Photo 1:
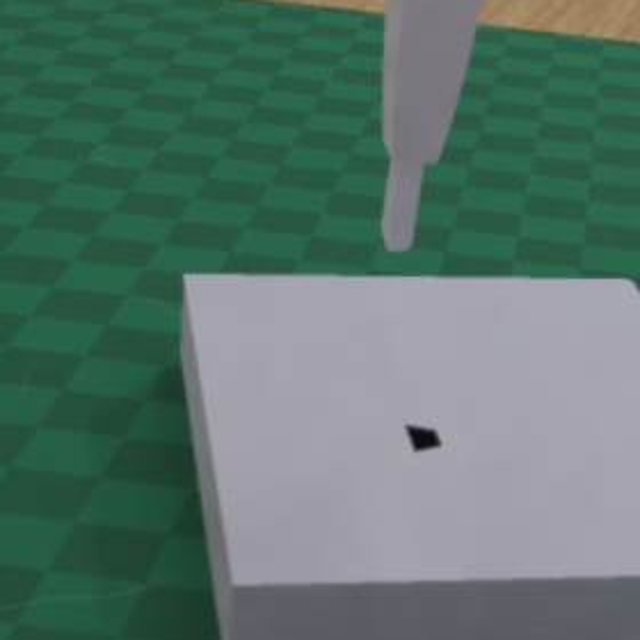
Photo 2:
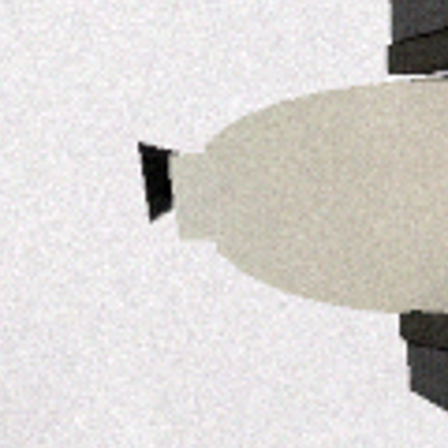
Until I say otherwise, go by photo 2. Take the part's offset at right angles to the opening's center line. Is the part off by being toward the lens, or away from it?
Toward the lens, 5.5 mm.
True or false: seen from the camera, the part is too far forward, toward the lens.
True
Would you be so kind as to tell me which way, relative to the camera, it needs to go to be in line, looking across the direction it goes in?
Away from the camera
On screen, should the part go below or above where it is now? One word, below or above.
above
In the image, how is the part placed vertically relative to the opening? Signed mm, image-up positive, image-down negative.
-1.3 mm
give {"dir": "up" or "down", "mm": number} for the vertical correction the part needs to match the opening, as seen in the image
{"dir": "up", "mm": 1.3}
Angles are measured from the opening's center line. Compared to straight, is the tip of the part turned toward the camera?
Yes
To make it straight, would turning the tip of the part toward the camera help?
No
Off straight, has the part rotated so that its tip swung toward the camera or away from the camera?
Toward the camera
